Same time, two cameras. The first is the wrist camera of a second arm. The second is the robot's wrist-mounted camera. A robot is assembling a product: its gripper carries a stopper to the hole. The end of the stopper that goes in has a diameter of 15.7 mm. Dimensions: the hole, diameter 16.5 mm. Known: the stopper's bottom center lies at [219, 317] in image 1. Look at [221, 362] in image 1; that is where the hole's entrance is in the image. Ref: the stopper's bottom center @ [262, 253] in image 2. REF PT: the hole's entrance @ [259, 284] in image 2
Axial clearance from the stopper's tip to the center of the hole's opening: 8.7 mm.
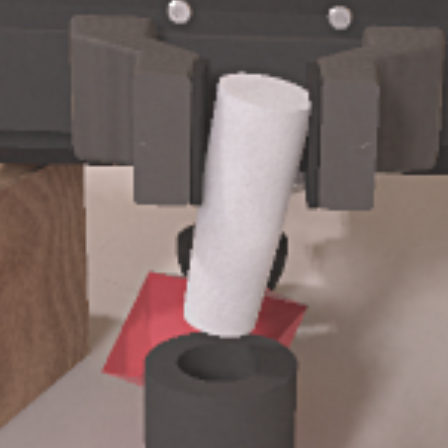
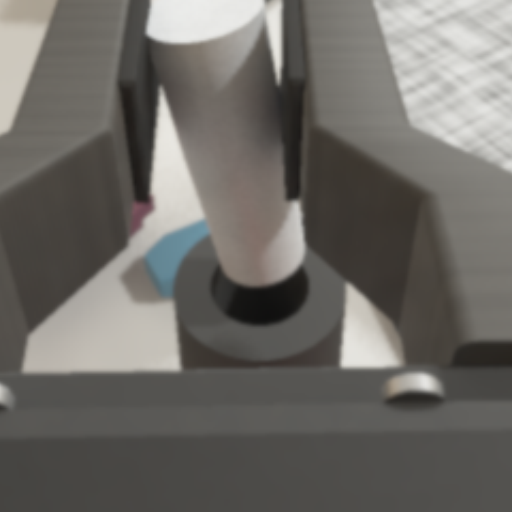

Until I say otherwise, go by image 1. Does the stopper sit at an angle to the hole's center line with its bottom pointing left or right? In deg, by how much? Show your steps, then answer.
Bottom at [219, 317]
30 mm back along its center line: [250, 171]
If it were straight, that would be at [221, 163]
The difference has a component of 29.2 px right
At about 5.69 px/mm, that's 29.2 / 5.69 = 5.1 mm
Its upper end leans asin(5.1 / 30) = 10° that way, so its bottom points left
Answer: 10° left

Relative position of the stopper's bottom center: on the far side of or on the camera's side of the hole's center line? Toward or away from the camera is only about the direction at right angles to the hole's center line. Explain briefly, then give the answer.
Image 1: bottom at [219, 317], hole at [221, 362]
Image 2: bottom at [262, 253], hole at [259, 284]
Let g be the gap along the axis, d the offset away from image 1's camera, and s the offset to the right in image 1
s ≈ -0.4 mm
In image 1 it looks 8.2 mm out along the axis: 0.9 g + 0.44 d = 8.2
In image 2 it looks 4.8 mm out along the axis: 0.63 g - 0.77 d - 0.03 s = 4.8
Solving: g = 8.7 mm, d = 0.9 mm
Answer: far side

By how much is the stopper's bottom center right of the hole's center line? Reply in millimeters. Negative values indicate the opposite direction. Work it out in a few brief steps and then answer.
Bottom at [219, 317], hole at [221, 362]
Gap along the axis ≈ 8.7 mm
Pushed straight in, it lands at [218, 359]
Its miss has a component of 2.2 px left
Scale that way ≈ 5.34 px/mm
Offset = 2.2 / 5.34 = 0.4 mm
Answer: -0.4

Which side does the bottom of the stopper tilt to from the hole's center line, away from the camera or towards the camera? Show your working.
If it were straight, the stopper would be seen about 66° from end-on
It's seen about 61° from end-on
Its upper end leans 66 - 61 = 5° towards the camera, so its bottom points away from the camera
Answer: away
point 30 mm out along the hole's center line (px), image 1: [222, 211]
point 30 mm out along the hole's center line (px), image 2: [258, 149]
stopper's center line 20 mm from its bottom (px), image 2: [238, 155]
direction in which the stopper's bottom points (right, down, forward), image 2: [0.18, 0.85, 0.50]
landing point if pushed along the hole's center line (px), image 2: [262, 289]

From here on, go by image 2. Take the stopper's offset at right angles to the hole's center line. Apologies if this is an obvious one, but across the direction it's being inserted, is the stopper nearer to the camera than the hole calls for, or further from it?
nearer

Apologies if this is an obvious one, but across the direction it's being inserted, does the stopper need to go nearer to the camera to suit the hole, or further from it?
further

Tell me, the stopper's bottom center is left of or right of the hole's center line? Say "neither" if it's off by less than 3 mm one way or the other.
neither

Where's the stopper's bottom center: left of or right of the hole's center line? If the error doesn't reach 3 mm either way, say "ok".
ok
